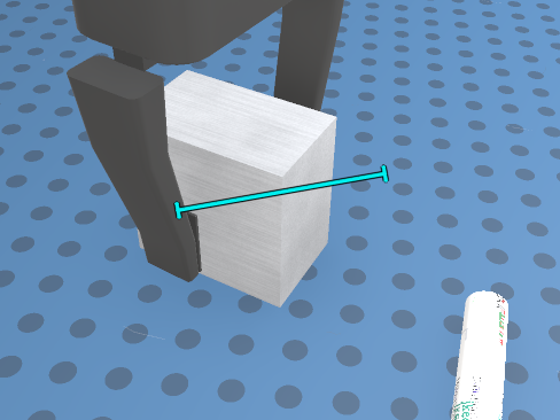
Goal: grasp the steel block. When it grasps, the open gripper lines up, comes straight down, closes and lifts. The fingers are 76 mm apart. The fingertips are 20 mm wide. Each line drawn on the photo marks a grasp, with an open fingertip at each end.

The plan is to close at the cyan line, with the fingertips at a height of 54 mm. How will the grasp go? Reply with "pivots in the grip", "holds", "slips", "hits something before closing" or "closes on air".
slips
